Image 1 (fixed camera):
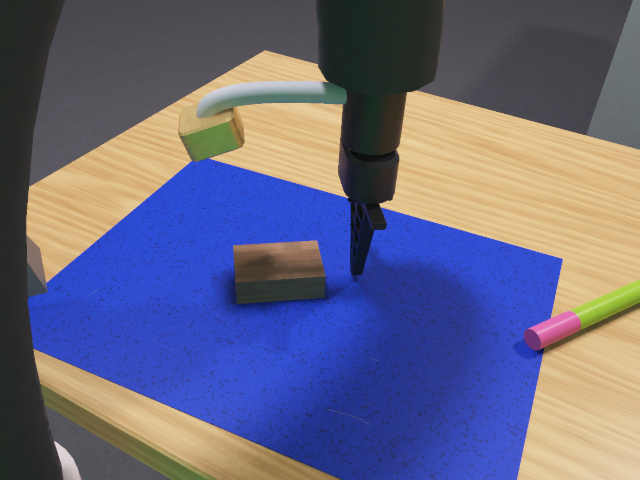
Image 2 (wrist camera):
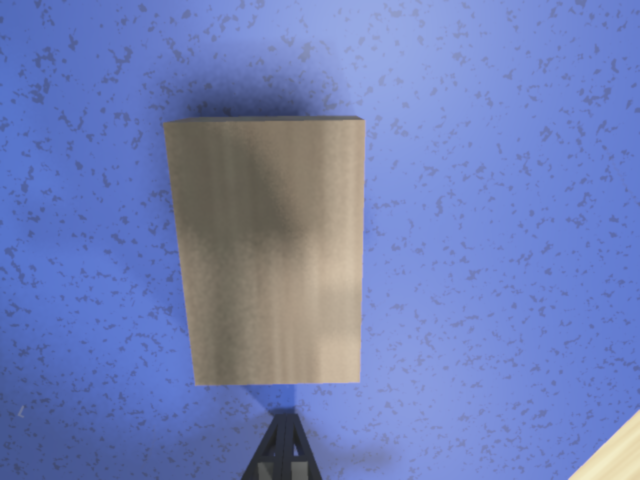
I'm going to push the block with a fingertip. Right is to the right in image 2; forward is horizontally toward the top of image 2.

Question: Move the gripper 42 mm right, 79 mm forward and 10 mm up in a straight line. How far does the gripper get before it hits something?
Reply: About 28 mm
